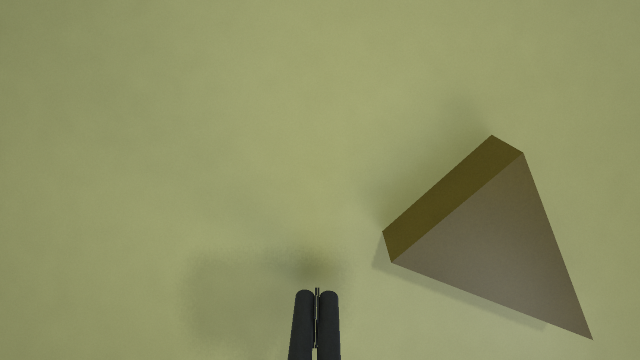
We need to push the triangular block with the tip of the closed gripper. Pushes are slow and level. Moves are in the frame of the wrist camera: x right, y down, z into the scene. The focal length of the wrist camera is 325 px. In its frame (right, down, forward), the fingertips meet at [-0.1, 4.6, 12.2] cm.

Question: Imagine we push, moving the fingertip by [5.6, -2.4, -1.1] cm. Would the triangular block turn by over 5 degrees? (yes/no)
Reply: yes
